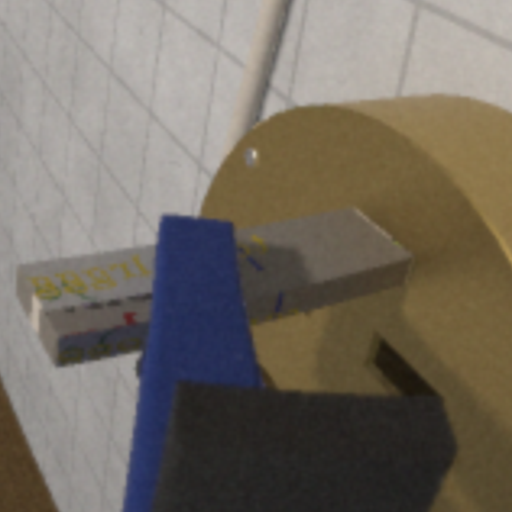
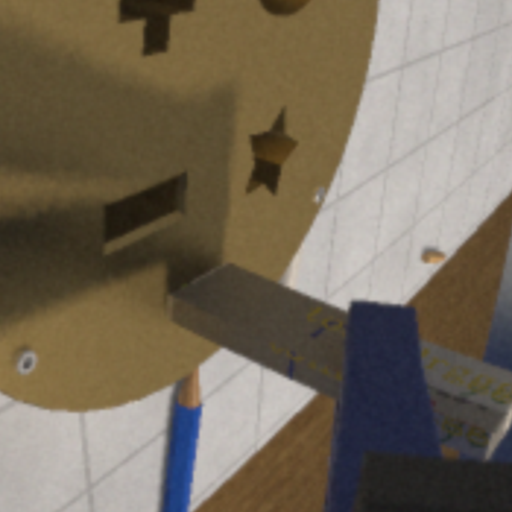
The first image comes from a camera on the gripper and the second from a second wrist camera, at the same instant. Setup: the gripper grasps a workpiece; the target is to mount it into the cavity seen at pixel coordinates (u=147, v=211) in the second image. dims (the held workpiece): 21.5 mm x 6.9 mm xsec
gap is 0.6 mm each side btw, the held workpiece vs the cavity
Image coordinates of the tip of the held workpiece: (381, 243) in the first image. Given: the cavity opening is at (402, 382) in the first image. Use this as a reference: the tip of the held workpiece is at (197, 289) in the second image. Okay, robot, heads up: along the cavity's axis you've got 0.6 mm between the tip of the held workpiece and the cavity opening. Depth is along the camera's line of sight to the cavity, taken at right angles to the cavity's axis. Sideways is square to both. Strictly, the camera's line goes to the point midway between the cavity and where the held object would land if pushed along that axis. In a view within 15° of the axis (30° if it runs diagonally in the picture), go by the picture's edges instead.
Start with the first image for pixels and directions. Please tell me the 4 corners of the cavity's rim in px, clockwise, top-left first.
(376, 338), (439, 400), (428, 427), (368, 365)
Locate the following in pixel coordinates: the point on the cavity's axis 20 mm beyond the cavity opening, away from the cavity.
(326, 405)
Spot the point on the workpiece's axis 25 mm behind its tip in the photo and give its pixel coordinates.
(285, 266)
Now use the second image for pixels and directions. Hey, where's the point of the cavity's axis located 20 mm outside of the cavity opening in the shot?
(226, 244)
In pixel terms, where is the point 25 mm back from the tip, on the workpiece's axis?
(286, 329)
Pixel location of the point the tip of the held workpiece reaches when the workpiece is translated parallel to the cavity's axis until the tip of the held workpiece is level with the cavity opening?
(195, 288)
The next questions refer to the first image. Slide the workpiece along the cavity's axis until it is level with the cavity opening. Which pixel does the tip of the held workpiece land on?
(383, 243)
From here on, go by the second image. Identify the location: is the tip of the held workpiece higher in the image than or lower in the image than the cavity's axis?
lower
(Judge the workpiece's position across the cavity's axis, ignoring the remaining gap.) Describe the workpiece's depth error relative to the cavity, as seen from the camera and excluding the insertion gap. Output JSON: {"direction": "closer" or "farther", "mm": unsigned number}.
{"direction": "farther", "mm": 29}
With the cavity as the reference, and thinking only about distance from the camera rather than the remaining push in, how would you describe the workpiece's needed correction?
Closer to the camera
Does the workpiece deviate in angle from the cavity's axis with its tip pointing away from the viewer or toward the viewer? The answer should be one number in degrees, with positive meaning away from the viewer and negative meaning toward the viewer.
+2
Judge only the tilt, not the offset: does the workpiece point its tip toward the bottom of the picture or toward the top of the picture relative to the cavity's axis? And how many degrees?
1° up
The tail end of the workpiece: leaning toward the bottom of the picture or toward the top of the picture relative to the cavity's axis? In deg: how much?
1° down
